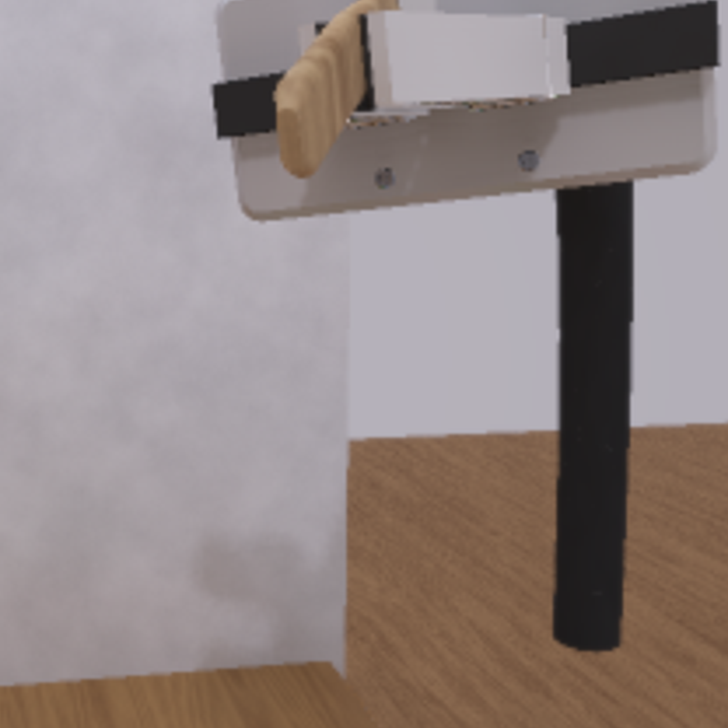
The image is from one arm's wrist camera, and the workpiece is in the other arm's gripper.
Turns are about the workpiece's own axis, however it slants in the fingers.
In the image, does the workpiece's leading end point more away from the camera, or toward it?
toward
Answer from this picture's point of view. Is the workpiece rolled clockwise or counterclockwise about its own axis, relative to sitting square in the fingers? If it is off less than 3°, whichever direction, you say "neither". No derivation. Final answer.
clockwise
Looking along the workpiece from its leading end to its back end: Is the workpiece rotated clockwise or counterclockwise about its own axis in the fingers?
clockwise
